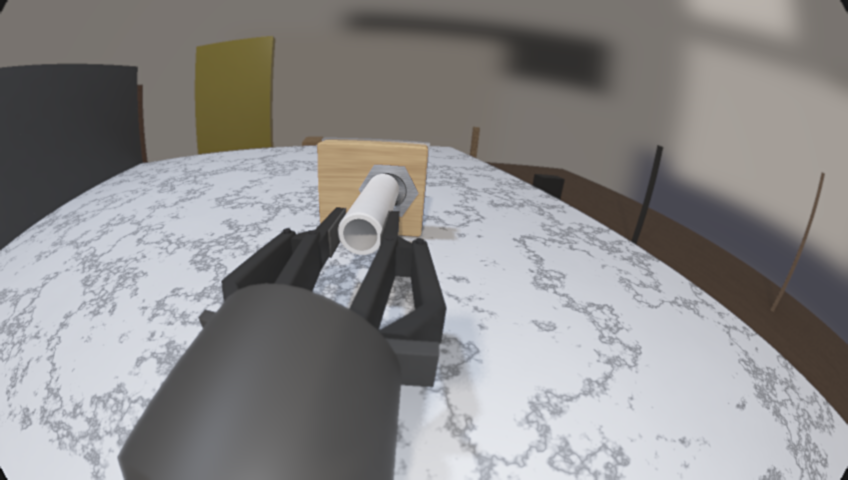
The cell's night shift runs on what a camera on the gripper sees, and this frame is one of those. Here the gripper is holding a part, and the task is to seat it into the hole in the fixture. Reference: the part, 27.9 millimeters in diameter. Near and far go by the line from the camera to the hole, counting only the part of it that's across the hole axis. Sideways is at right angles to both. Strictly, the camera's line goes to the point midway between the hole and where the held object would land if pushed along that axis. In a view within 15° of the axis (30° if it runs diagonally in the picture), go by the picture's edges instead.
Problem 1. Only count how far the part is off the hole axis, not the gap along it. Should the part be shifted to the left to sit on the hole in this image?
No
